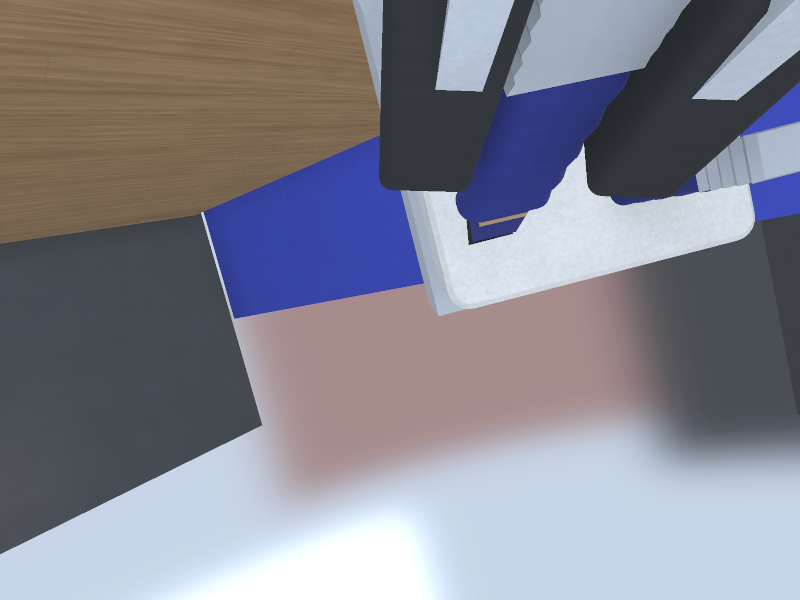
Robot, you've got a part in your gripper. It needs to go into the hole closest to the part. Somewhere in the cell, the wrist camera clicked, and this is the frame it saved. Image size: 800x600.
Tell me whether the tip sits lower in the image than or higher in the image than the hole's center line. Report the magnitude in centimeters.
0.04 cm lower
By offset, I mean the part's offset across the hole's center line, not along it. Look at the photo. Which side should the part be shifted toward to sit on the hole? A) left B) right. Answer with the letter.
B
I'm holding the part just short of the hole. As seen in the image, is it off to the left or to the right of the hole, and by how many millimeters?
To the left, 1.7 mm
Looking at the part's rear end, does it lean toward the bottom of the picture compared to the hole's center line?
No
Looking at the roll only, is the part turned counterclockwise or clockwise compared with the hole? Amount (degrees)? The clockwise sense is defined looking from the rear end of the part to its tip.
0.4° clockwise
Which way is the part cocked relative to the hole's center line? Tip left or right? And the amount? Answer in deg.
1.1° left
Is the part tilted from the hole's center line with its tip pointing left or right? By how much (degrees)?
1.1° left
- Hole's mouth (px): x=487, y=223
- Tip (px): x=489, y=223
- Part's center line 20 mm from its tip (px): x=519, y=161
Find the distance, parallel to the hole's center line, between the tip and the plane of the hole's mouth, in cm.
Can't tell exactly from nearly end-on: probably 0.90 to 2.10 cm. A look from the side would help.
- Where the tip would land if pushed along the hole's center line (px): x=477, y=226
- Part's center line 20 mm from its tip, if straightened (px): x=517, y=218
